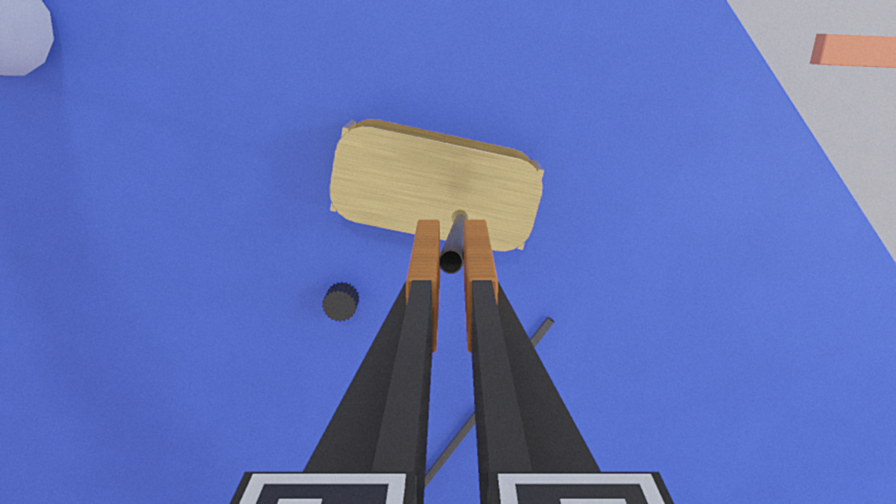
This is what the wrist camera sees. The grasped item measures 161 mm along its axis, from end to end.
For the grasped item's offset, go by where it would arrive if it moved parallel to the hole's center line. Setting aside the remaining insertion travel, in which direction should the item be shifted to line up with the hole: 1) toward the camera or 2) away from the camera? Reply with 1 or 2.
2
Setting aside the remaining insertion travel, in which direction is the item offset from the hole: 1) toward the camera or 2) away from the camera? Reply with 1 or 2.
1
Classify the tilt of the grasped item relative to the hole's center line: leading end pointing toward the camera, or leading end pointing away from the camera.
away
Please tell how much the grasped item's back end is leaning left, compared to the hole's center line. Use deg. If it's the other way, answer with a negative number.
1
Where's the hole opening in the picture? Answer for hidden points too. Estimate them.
[459, 217]
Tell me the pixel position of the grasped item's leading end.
[460, 219]
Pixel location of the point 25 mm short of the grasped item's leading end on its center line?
[460, 223]
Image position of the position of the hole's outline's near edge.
[459, 209]
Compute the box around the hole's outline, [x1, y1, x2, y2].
[451, 209, 468, 225]
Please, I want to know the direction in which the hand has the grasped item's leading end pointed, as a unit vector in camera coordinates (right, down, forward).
[0.03, -0.11, 0.99]
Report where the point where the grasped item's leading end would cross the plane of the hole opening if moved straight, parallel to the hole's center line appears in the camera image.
[460, 204]
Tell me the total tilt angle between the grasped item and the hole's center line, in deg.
13
